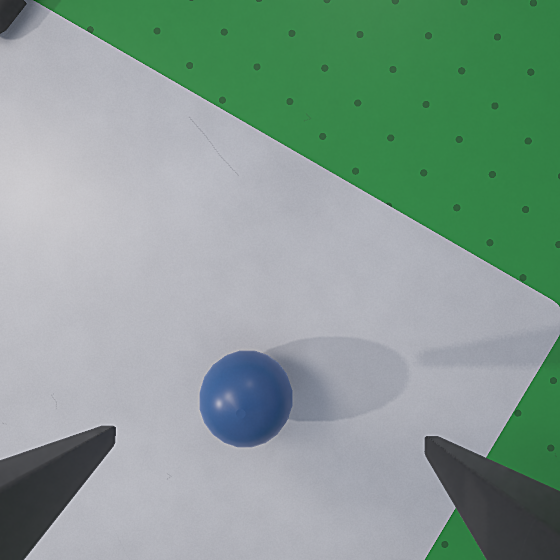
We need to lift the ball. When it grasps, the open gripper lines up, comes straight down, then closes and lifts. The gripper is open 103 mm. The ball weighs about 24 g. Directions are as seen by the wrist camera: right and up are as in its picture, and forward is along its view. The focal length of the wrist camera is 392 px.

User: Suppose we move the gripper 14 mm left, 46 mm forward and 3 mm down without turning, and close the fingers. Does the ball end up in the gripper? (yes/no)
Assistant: yes
